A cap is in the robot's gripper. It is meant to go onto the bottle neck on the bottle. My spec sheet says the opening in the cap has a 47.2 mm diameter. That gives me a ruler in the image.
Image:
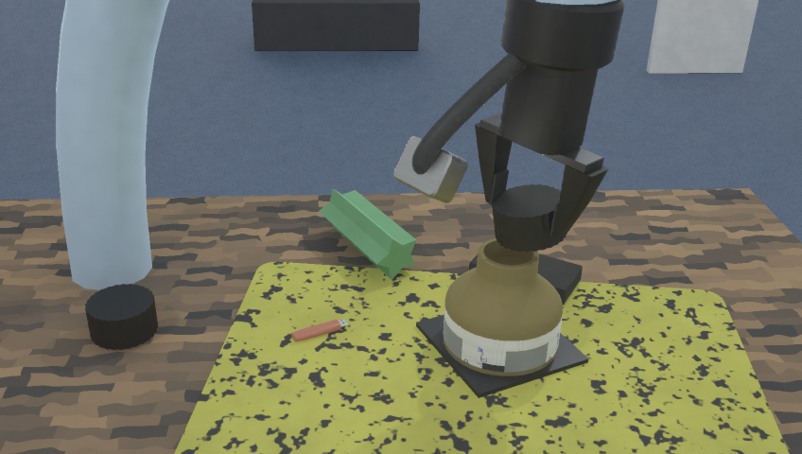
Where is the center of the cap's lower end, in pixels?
[531, 233]

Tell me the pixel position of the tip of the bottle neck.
[508, 252]

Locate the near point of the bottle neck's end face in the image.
[506, 267]

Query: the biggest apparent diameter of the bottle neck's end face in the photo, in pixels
59

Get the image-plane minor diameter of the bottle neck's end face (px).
29

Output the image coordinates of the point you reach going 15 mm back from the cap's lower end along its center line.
[529, 216]

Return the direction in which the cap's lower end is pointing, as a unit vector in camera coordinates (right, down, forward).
[0.15, 0.88, 0.46]

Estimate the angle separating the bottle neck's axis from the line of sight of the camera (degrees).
60

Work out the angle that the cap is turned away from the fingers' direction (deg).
14

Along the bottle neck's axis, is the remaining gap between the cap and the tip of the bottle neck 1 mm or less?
No

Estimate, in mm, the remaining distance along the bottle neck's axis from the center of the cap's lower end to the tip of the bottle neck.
20.1 mm

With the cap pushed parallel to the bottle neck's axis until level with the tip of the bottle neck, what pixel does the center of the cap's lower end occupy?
[528, 257]

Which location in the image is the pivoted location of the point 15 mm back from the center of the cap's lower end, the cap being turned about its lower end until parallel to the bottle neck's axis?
[533, 216]

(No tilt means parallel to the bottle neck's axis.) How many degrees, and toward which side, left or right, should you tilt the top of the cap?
10 degrees, right

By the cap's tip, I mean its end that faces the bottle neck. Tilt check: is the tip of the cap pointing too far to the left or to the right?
right

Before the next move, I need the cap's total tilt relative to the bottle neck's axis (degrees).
10
